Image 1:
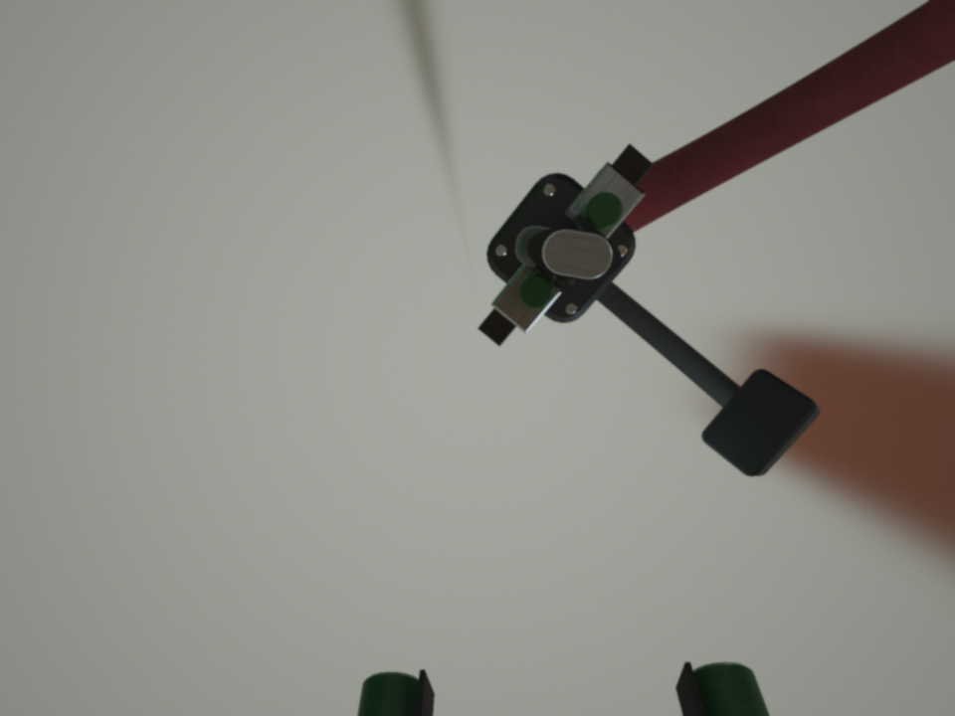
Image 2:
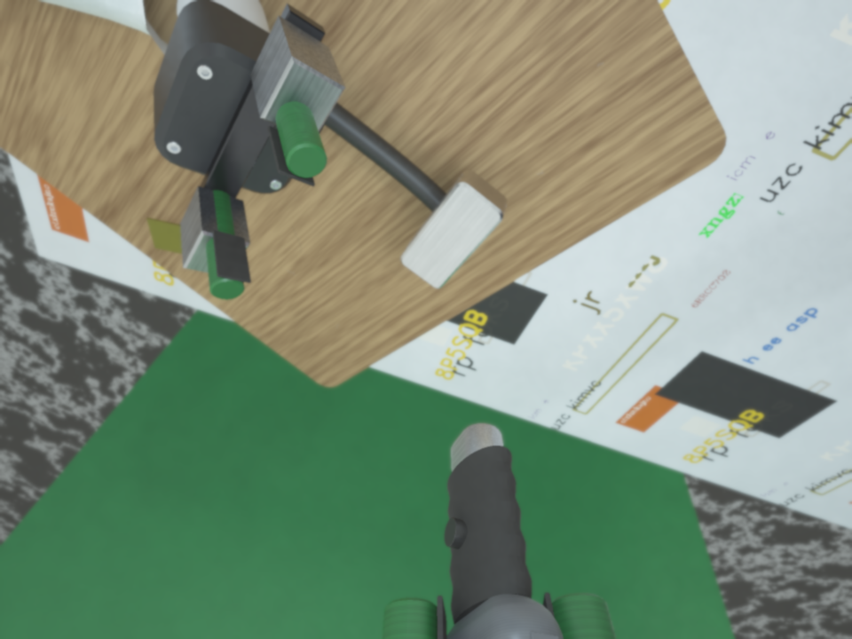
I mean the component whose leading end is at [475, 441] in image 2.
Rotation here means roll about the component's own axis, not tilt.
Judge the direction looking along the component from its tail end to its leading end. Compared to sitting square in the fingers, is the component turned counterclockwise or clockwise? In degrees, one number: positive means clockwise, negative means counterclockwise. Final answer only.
30

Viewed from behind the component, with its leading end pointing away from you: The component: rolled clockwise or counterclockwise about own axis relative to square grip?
Clockwise

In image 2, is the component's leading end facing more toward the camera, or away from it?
Away

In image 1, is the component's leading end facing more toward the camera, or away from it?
Toward

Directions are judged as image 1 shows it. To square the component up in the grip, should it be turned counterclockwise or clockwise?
Clockwise

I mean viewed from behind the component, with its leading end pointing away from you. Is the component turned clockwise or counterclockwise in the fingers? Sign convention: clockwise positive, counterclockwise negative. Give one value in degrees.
30
